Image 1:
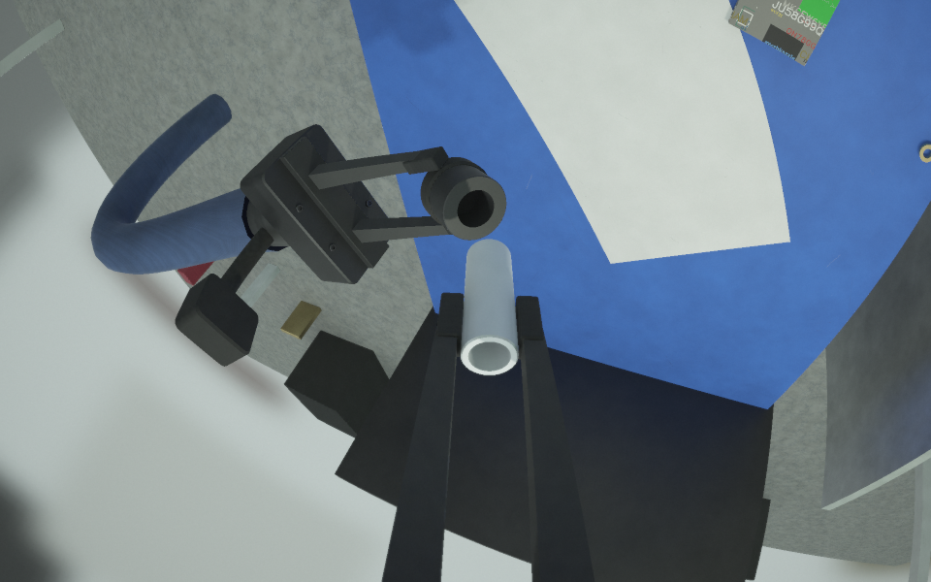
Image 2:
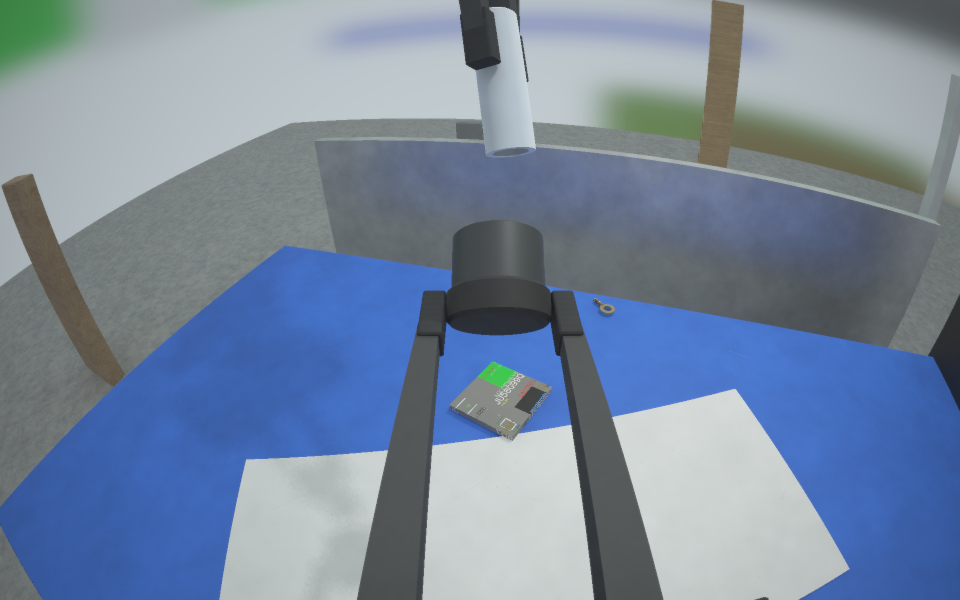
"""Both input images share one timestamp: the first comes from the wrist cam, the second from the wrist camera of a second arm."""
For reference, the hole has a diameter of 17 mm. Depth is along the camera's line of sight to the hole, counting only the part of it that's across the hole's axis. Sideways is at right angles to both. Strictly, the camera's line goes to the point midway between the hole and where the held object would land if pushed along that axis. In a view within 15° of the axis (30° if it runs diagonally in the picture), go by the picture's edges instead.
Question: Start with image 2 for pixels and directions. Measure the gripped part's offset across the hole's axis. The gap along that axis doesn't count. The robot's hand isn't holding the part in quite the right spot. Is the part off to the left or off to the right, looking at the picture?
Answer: It's off to the right.
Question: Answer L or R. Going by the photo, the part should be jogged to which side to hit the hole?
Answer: L
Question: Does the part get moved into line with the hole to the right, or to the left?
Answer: left
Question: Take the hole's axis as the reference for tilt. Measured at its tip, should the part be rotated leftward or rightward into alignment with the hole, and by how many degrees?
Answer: Leftward, 5°
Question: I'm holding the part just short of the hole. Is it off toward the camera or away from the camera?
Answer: It's off toward the camera.
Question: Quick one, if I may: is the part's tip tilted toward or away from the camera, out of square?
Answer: Away
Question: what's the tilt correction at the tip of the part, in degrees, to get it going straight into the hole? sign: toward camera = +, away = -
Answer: +25°
